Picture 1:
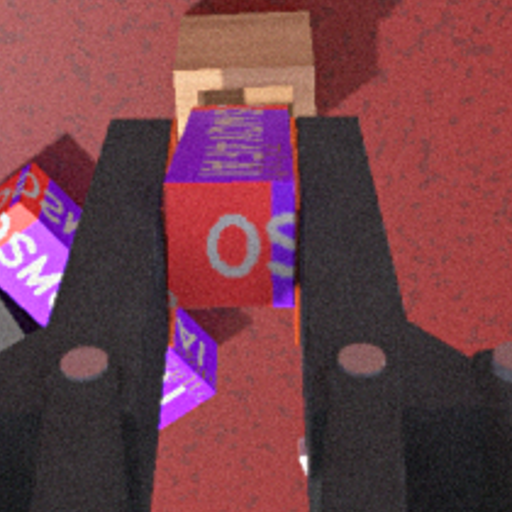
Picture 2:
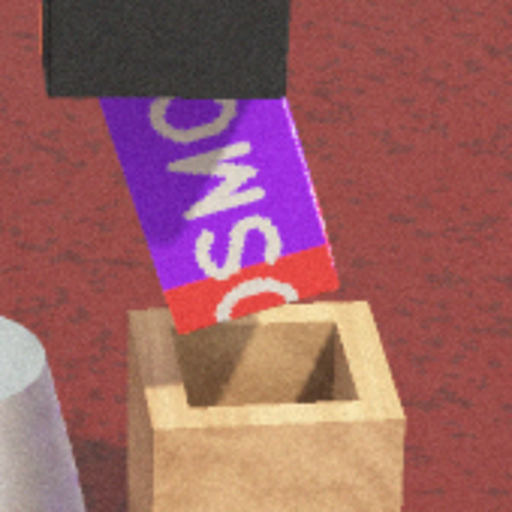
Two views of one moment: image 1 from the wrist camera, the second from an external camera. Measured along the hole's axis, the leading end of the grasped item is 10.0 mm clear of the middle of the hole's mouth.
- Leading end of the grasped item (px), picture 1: (240, 151)
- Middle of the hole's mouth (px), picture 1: (247, 130)
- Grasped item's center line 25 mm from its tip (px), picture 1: (236, 185)
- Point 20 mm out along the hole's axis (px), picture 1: (246, 189)
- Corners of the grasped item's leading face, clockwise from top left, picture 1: (192, 105), (287, 104), (288, 196), (194, 197)
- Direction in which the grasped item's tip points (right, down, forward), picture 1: [0.00, -0.14, 0.99]
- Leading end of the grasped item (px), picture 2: (251, 274)
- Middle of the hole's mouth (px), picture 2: (263, 363)
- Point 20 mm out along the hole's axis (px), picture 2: (267, 173)
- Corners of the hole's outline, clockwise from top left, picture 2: (169, 326), (335, 320), (360, 401), (188, 408)
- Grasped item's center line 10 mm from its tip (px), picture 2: (222, 183)
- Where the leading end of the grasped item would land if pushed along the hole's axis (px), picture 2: (250, 368)
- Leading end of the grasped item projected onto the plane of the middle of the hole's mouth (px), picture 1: (241, 123)

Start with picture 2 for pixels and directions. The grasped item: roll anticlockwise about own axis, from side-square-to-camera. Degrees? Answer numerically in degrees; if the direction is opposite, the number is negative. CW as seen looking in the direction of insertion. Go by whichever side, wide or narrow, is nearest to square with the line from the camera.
-3

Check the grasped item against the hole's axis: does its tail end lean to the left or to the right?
Left

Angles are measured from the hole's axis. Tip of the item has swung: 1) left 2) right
2

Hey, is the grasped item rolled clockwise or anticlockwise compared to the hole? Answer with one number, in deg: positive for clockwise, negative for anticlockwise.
2

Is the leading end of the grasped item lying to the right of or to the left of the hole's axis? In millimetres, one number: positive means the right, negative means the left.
-1.3

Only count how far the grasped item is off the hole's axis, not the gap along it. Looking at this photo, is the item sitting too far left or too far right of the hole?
It's sitting too far left.

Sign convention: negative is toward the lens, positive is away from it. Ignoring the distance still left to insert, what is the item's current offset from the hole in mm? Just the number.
-1.1
